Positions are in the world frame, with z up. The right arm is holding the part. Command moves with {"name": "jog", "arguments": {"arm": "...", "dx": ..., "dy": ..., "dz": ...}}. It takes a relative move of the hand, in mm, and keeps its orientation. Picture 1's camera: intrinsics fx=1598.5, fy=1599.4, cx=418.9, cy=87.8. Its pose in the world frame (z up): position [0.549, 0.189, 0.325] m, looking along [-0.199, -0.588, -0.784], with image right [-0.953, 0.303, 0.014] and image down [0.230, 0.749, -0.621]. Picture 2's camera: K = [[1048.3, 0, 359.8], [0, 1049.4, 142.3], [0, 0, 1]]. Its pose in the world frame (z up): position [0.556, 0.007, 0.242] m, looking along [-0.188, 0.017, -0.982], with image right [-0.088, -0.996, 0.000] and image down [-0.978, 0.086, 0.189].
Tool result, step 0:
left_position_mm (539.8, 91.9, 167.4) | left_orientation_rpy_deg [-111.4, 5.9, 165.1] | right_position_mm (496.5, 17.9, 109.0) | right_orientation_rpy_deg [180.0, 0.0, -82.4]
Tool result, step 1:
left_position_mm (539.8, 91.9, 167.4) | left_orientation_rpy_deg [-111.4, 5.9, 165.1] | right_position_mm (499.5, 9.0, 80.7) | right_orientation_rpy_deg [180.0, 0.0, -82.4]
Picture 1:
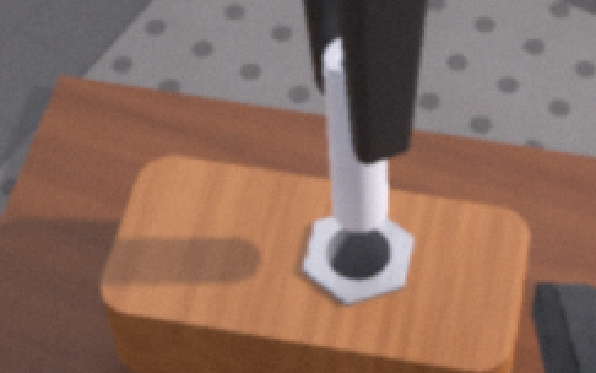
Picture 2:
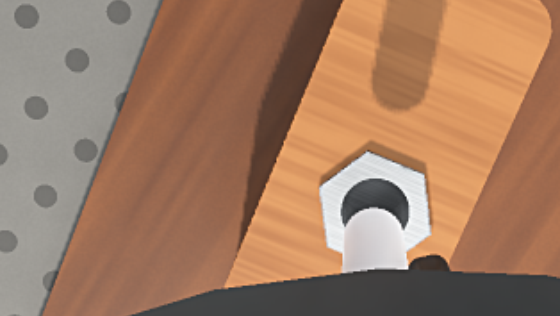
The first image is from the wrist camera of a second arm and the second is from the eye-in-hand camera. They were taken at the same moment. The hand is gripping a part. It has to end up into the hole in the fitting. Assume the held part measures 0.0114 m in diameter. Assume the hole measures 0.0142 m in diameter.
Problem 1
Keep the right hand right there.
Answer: {"name": "jog", "arguments": {"arm": "right", "dx": 0.0, "dy": 0.0, "dz": 0.0}}
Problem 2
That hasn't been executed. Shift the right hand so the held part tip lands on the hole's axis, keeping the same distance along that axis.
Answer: {"name": "jog", "arguments": {"arm": "right", "dx": 0.4, "dy": -0.6, "dz": 0.0}}
